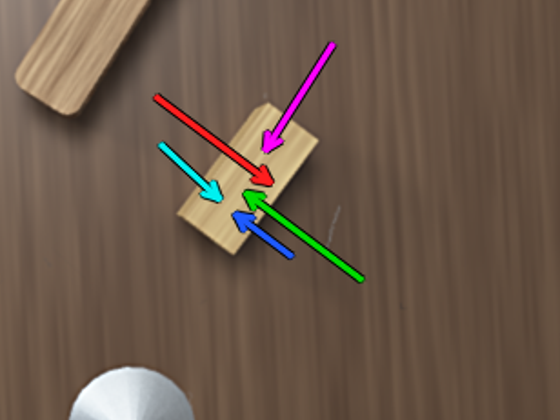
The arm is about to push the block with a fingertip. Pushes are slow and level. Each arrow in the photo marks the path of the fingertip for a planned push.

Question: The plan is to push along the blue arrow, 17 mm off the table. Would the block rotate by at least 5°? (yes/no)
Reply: yes
